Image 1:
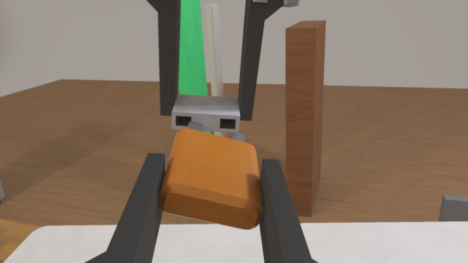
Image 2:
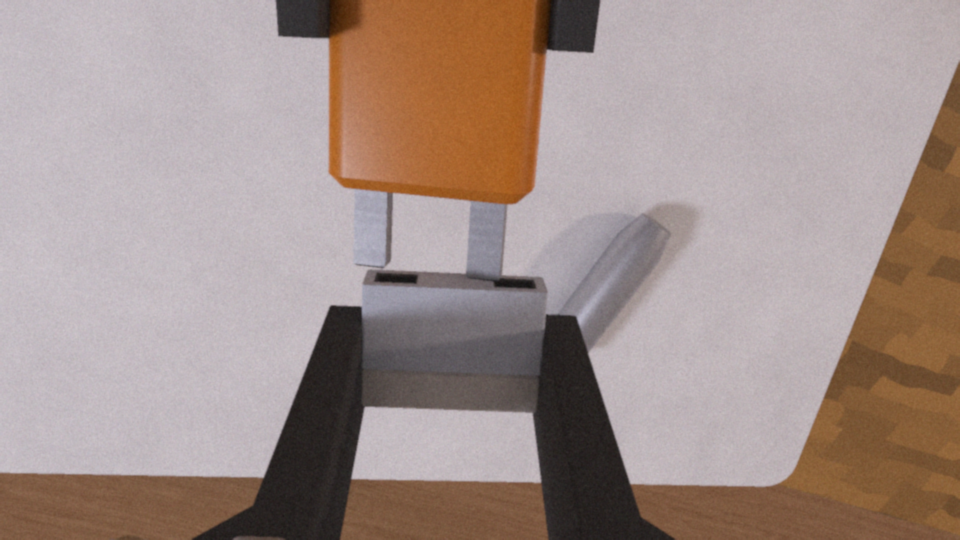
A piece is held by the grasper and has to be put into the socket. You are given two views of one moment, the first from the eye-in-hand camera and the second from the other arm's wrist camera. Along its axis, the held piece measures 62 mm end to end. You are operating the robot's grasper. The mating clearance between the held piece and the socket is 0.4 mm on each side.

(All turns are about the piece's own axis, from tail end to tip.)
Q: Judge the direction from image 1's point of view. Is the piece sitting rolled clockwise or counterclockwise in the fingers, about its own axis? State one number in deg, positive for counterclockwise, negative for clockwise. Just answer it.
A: -11.8
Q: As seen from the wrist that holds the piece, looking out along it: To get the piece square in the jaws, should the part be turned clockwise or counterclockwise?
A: counterclockwise
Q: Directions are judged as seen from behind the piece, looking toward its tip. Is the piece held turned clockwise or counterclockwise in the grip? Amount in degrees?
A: 11.8° clockwise
